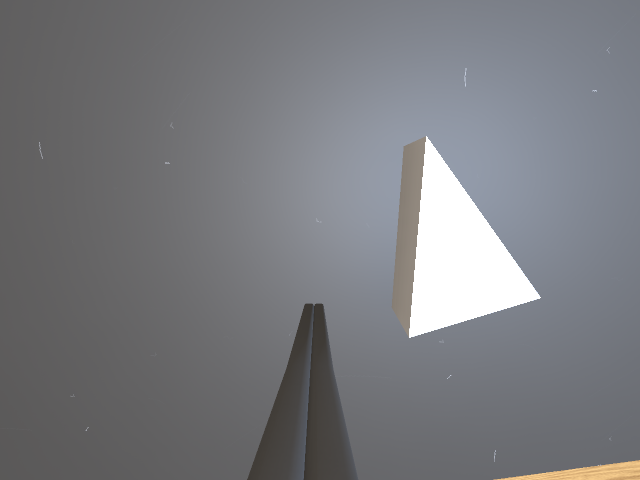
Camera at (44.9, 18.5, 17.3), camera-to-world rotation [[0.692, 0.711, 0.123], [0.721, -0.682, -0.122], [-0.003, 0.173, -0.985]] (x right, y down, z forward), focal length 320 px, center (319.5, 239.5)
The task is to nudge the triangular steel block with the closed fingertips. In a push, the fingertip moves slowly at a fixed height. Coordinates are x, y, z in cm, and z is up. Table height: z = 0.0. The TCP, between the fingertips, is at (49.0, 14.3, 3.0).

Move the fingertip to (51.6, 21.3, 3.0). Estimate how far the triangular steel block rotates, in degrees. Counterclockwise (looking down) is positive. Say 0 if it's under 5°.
0

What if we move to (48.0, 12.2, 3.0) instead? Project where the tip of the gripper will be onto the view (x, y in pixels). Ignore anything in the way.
(269, 325)

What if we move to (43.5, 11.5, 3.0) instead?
(189, 267)

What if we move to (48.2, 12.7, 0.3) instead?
(286, 300)

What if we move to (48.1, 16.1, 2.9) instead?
(329, 270)

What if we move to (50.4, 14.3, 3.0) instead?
(335, 330)
